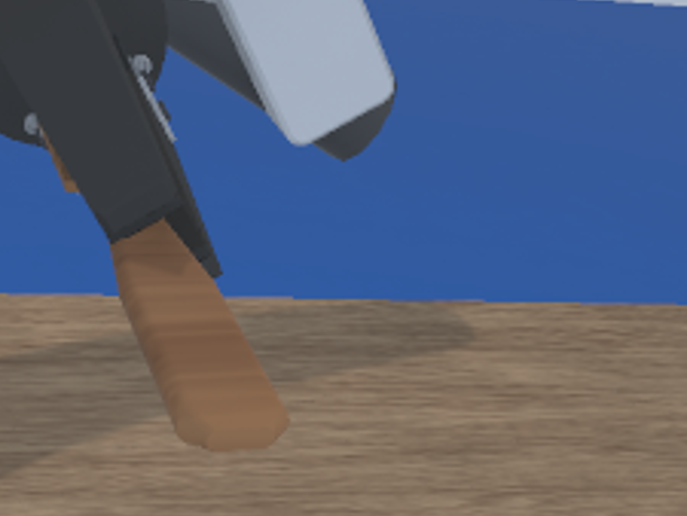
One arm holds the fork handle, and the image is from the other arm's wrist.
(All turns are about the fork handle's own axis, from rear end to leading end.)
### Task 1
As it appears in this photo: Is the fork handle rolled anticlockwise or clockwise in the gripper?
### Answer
Clockwise

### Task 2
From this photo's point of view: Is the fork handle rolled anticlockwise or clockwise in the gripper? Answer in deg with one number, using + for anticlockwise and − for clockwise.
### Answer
-29

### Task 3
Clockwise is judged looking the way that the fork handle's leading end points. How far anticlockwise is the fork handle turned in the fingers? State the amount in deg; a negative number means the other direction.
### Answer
+29

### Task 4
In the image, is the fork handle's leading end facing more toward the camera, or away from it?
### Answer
Toward

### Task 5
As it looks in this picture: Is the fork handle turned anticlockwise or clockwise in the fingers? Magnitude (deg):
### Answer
Clockwise, 29 deg
